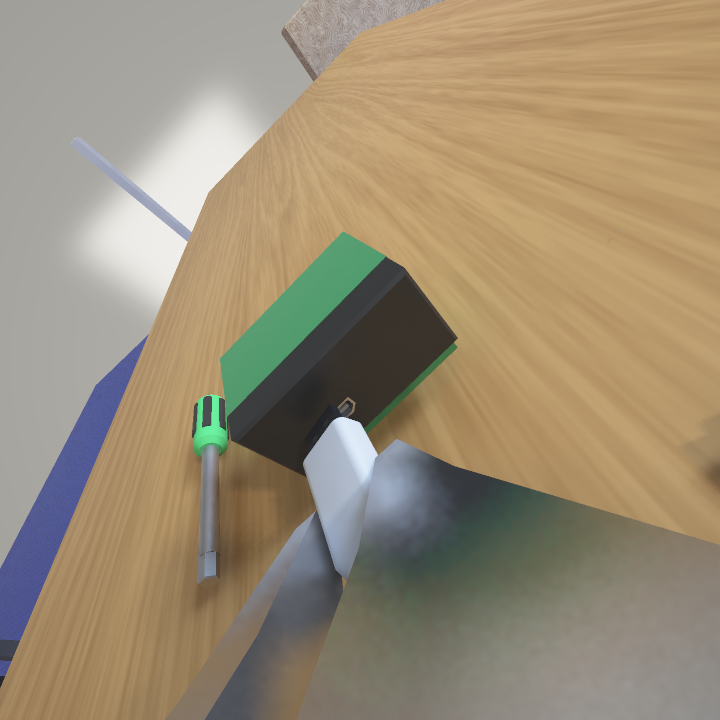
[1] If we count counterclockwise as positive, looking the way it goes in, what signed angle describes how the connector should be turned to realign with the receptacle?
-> -14°

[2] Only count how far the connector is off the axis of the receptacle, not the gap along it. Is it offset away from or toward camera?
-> Toward

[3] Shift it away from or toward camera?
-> Away

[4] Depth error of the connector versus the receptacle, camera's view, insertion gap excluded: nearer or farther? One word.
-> nearer

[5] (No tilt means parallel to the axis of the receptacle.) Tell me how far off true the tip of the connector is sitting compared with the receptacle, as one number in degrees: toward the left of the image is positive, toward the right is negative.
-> -2°

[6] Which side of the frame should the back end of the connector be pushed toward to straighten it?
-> Right

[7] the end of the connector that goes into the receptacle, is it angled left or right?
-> right

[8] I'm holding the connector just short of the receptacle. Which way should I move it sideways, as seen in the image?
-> Right.

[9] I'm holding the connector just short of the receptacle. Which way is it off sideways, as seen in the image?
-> Left.

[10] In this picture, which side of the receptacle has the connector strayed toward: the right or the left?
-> It has strayed toward the left.
